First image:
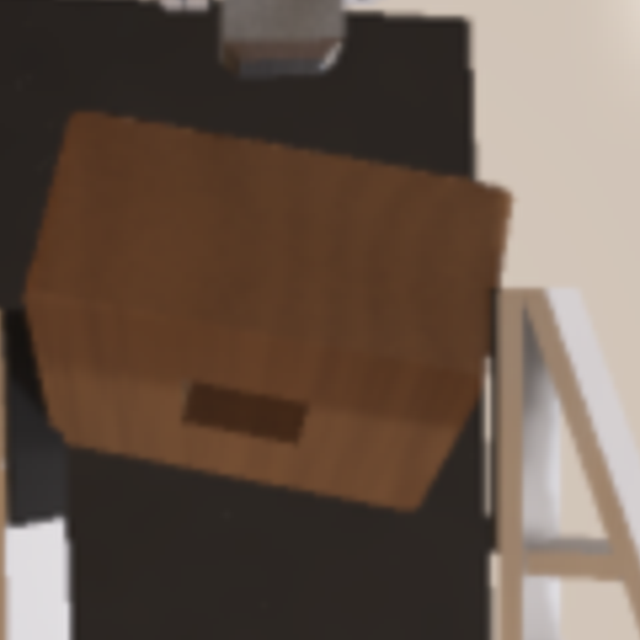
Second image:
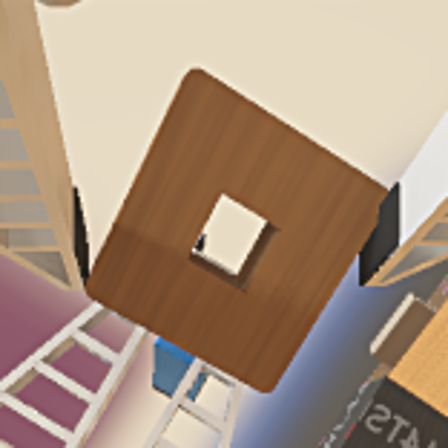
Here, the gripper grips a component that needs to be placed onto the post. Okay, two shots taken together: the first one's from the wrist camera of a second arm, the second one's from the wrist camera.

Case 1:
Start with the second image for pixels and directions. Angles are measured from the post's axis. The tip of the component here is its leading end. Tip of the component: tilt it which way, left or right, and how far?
6° to the right

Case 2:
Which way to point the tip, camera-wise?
Toward the camera.

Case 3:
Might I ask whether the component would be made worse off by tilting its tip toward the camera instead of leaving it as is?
No

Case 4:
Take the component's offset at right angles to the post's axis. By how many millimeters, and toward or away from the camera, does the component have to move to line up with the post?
4.5 mm toward the camera.

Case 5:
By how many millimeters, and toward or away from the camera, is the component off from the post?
4.5 mm away from the camera.

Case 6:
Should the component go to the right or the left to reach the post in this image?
The left

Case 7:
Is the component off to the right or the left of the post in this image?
The right

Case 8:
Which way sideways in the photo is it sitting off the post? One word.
right

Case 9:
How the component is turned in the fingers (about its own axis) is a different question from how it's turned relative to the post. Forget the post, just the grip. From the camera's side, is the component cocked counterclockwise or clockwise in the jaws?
clockwise
